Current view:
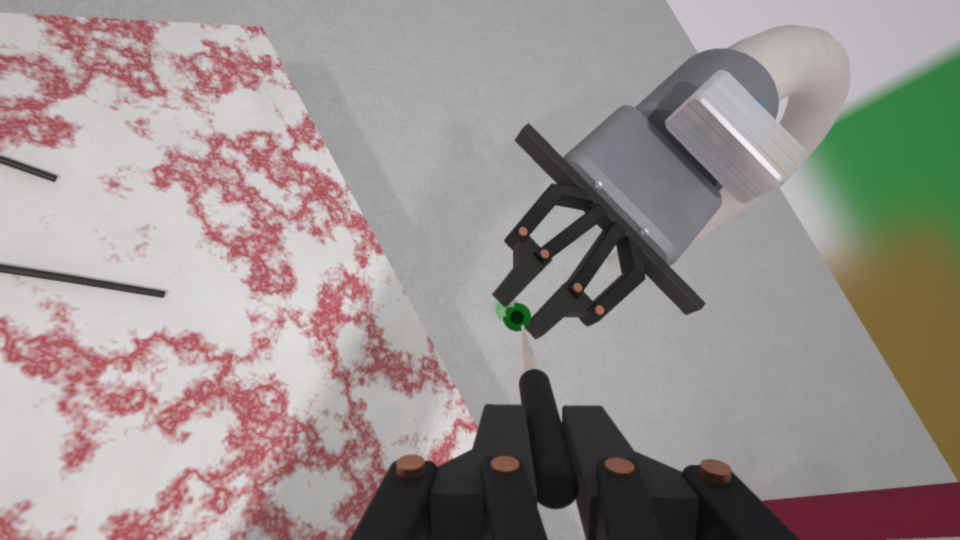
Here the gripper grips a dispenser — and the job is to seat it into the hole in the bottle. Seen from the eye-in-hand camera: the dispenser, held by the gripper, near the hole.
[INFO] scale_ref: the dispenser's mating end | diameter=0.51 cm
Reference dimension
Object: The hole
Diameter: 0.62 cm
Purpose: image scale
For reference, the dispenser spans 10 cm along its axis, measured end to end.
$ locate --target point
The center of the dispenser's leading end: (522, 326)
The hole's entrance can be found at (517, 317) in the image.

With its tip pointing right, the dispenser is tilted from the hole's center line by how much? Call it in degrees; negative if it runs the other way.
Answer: 1
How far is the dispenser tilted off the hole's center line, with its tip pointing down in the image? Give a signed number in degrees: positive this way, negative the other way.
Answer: -12
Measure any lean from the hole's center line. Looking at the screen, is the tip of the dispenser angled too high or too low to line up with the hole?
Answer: Too high
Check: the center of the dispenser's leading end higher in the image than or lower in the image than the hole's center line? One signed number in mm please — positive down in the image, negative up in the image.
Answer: 0.8
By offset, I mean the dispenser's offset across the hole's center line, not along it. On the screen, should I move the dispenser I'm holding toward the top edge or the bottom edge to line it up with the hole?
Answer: top
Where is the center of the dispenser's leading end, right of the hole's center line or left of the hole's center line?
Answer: Left
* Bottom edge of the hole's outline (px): (517, 324)
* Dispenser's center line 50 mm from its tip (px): (533, 380)
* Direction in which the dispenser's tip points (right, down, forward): [0.02, -0.18, 0.98]
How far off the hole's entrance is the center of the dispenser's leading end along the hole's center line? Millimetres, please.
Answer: Can't tell exactly when looking along the axis: about 39 to 64 mm. A look from the side would help.
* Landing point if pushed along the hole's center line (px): (514, 318)
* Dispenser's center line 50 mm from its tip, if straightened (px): (536, 339)
